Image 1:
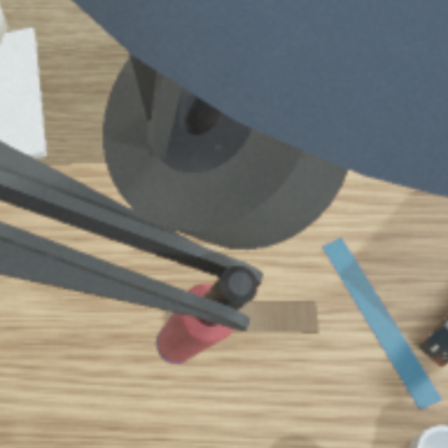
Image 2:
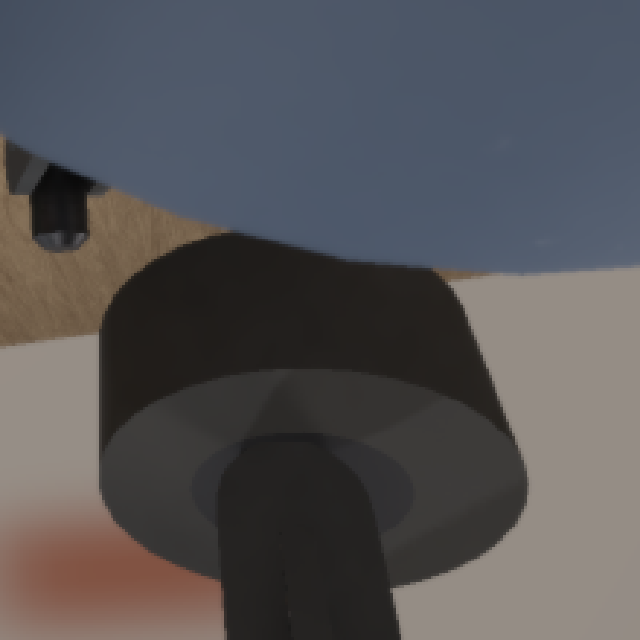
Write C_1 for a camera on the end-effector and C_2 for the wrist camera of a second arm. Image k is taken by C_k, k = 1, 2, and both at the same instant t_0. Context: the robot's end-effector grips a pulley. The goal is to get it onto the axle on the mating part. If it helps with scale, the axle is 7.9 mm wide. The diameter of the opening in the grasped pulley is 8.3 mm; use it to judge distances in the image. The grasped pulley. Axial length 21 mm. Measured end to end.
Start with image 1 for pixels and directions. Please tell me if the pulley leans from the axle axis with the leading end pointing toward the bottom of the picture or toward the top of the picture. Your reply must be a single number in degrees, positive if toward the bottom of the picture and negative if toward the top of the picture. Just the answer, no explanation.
1
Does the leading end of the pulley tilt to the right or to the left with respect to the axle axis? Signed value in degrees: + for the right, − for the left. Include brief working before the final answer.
Leading end at (248, 144)
20 mm back along its center line: (201, 113)
If it were straight, that would be at (269, 107)
The difference has a component of 64.7 px to the left
At about 5.7 px/mm, that's 64.7 / 5.7 = 11.4 mm
Its rear end leans asin(11.4 / 20) = 35° that way, so its leading end points to the right
=> 35
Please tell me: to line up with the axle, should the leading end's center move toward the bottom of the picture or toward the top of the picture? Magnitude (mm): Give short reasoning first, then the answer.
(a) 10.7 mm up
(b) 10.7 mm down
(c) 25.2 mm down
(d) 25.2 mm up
Leading end at (248, 144), axle at (240, 283)
Gap along the axis ≈ 13.7 mm
Pushed straight on, it lands at (237, 165)
Its miss has a component of 118.5 px toward the top of the picture
Scale that way ≈ 4.71 px/mm
Offset = 118.5 / 4.71 = 25.2 mm
=> c
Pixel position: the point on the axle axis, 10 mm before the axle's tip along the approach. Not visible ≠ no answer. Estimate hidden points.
(248, 275)
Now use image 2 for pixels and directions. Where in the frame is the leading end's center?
(272, 345)
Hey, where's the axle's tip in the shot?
(61, 249)
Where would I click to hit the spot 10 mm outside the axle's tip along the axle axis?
(66, 322)
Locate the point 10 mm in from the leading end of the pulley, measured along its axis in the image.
(284, 412)
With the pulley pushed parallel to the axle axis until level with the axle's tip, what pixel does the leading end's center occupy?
(258, 236)
